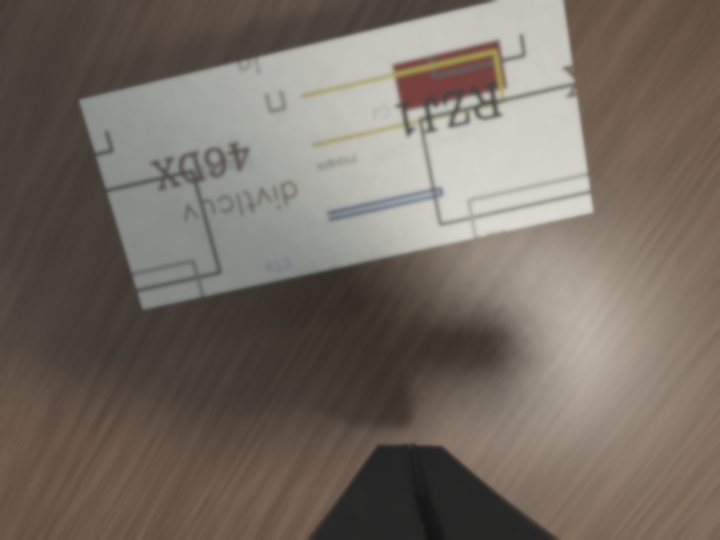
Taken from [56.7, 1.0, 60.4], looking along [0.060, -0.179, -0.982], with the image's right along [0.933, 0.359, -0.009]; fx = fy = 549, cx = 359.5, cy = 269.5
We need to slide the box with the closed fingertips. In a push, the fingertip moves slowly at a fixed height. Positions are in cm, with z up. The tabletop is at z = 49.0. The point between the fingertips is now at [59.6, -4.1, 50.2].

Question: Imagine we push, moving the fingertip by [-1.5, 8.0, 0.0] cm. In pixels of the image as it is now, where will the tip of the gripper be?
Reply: [502, 41]

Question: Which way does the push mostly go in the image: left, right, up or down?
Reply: up

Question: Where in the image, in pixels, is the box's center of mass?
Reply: [342, 157]

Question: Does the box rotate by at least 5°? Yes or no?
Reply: Yes

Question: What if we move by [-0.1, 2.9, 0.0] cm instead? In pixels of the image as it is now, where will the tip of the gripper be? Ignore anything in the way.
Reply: [461, 327]

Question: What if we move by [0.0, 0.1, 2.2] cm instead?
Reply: [423, 519]

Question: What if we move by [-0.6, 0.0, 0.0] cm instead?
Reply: [381, 447]
